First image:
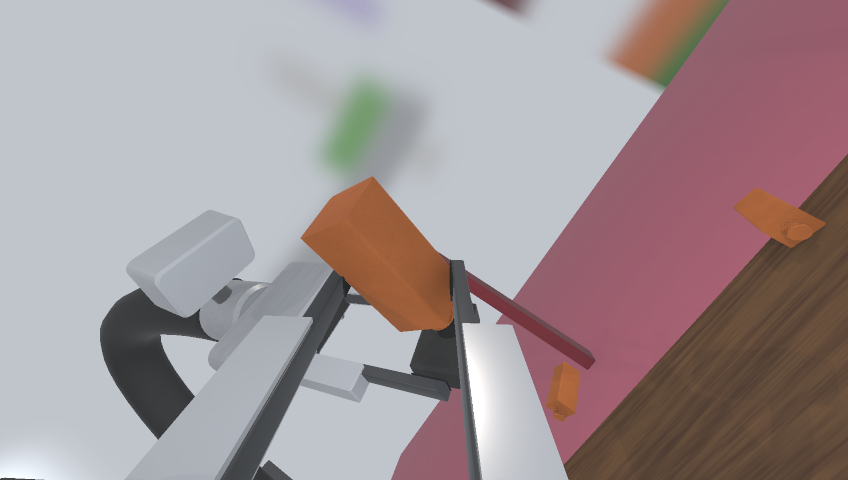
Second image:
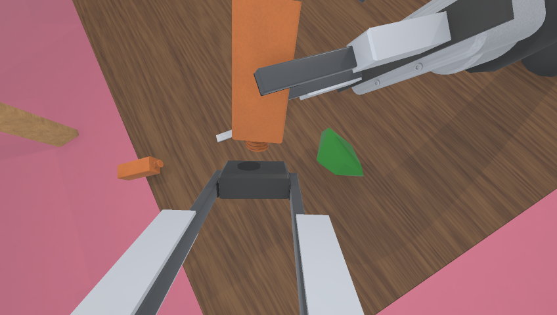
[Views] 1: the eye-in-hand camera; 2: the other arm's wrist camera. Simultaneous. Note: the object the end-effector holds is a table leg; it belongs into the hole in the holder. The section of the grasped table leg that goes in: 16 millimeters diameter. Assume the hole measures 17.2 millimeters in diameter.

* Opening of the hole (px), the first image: (449, 325)
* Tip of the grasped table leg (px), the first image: (442, 317)
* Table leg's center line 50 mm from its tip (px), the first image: (382, 255)
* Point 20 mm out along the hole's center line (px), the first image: (441, 302)
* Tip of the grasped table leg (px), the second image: (257, 145)
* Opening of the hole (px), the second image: (249, 165)
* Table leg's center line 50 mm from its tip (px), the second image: (262, 67)
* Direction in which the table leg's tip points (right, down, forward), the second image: [-0.12, 0.80, 0.59]
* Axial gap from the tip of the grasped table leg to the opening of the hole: 14.3 mm
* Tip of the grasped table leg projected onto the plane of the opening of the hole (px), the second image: (257, 165)
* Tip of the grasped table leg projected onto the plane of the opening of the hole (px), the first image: (448, 333)
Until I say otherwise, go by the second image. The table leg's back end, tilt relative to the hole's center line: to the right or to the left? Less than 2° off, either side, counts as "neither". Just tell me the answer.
Right
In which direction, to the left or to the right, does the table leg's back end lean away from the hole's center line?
Right
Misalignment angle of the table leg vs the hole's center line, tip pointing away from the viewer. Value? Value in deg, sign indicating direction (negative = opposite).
+18
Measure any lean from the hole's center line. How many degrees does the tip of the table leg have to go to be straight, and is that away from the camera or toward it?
18°, toward the camera
